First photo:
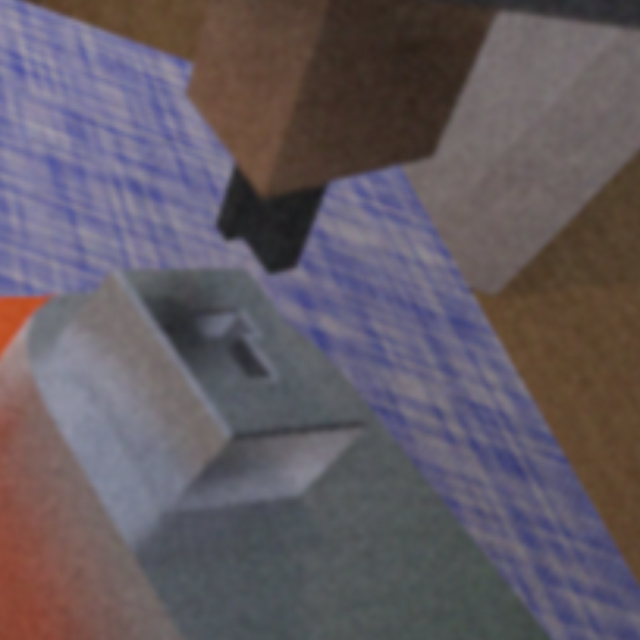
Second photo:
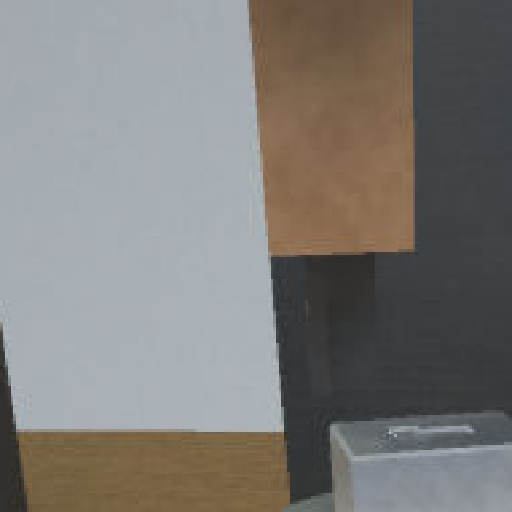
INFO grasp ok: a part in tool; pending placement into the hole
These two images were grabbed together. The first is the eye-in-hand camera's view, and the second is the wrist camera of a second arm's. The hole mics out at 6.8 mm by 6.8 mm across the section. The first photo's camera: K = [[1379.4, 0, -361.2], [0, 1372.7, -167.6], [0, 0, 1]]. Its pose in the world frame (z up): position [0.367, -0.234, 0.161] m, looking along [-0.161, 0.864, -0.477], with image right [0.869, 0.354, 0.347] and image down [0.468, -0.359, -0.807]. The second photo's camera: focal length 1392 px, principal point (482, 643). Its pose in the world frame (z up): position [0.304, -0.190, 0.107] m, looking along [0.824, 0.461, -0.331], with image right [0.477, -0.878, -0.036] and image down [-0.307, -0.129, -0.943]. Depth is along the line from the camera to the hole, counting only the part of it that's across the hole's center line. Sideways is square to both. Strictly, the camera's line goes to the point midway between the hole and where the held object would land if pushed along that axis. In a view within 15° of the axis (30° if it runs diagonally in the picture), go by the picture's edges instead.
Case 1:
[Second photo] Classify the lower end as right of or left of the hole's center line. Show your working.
Lower end at (344, 379), hole at (432, 431)
Gap along the axis ≈ 4.5 mm
Pushed straight in, it lands at (347, 426)
Its miss has a component of 84.6 px left
Scale that way ≈ 10.48 px/mm
Offset = 84.6 / 10.48 = 8.1 mm
Final answer: Left
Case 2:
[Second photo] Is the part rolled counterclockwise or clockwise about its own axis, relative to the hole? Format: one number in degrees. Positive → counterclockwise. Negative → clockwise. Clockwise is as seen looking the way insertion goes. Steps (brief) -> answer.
Across its lower end, its midline runs from (311, 380) to (377, 377)
Matched to the hole, that would run from (311, 382) to (376, 376)
So it's rolled about 4° clockwise
Final answer: -4
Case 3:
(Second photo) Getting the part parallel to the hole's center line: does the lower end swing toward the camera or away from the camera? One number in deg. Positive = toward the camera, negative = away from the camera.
24
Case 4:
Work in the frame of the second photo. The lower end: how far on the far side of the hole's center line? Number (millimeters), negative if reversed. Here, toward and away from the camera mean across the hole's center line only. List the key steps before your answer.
The second photo: lower end at (344, 379), hole at (432, 431)
The first photo: lower end at (262, 246), hole at (239, 343)
Let g be the gap along the axis, d the offset away from the second photo's camera, and s the offset to the right in the second photo
s ≈ -8.1 mm
In the second photo it looks 5.3 mm out along the axis: 0.98 g + 0.18 d + 0.01 s = 5.3
In the first photo it looks -3.9 mm across the axis (right is positive): 0.55 d + 0.83 s = -3.9
Solving: g = 4.5 mm, d = 5.1 mm
Final answer: 5.1
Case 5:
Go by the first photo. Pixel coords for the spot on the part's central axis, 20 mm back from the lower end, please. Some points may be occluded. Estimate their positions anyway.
(313, 104)
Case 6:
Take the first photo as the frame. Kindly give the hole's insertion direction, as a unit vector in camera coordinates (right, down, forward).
[-0.35, 0.81, 0.48]
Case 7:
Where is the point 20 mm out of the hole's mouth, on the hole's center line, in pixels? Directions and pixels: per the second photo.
(421, 209)
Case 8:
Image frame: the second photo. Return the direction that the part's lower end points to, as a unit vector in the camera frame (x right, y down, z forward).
[-0.03, 0.73, 0.68]
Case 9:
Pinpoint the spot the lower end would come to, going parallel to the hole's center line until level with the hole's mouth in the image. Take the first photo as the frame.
(236, 277)
